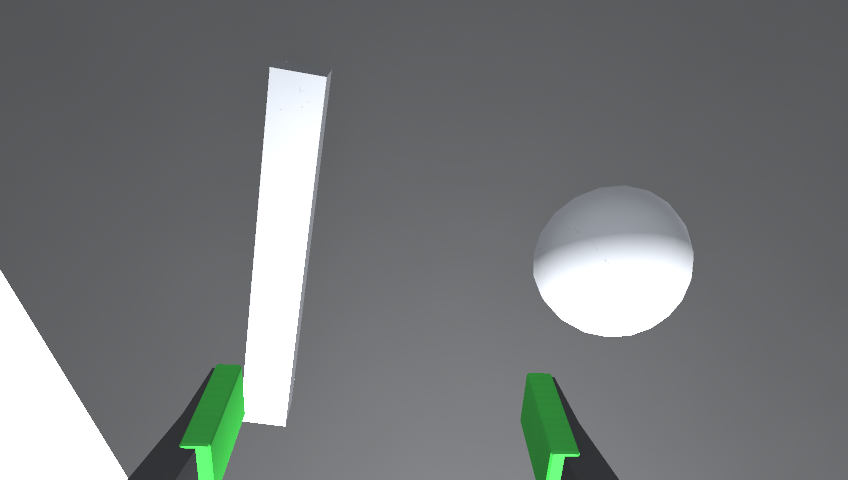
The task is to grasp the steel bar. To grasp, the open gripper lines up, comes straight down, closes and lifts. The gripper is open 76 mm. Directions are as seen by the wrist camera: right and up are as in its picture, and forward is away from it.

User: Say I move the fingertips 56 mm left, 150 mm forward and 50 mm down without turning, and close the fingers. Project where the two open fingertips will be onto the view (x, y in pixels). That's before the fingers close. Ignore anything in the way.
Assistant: (215, 418) and (366, 422)

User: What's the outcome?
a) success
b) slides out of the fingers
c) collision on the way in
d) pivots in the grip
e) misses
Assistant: d
